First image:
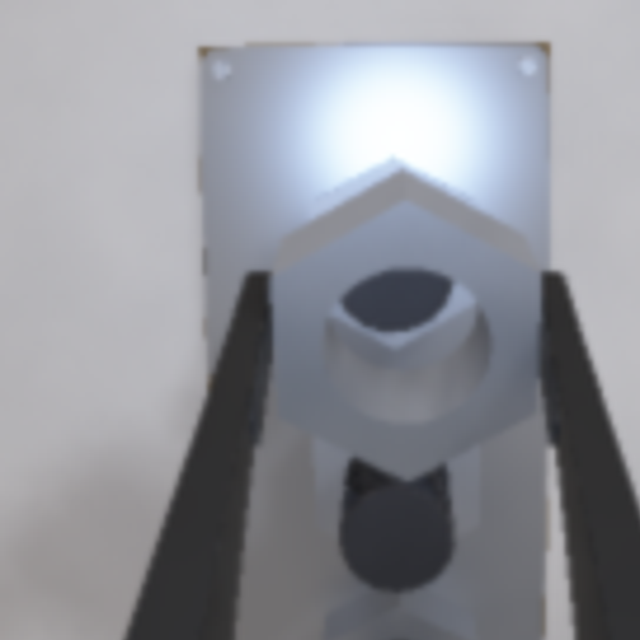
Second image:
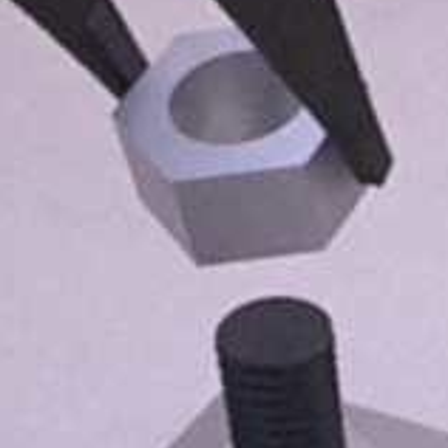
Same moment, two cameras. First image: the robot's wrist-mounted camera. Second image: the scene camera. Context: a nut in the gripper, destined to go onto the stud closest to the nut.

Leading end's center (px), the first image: x=403, y=301
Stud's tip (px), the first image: x=392, y=274
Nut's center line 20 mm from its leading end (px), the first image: x=407, y=346
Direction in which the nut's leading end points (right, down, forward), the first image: [-0.04, -0.32, 0.95]
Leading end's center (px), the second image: x=261, y=184
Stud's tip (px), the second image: x=273, y=328
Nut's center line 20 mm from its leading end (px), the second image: x=238, y=98
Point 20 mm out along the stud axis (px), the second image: x=261, y=242
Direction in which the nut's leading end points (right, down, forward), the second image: [0.13, 0.59, 0.79]
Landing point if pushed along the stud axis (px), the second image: x=280, y=332
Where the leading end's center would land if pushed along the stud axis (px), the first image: x=402, y=276
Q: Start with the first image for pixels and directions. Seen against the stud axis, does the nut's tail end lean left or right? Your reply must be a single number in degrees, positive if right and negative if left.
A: 1
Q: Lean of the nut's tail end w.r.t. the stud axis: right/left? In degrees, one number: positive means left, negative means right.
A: -1
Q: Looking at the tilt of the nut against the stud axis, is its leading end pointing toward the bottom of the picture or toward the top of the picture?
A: Up
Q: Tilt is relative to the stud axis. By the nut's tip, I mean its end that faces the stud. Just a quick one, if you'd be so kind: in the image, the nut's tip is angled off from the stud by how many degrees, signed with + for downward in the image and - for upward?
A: -11°
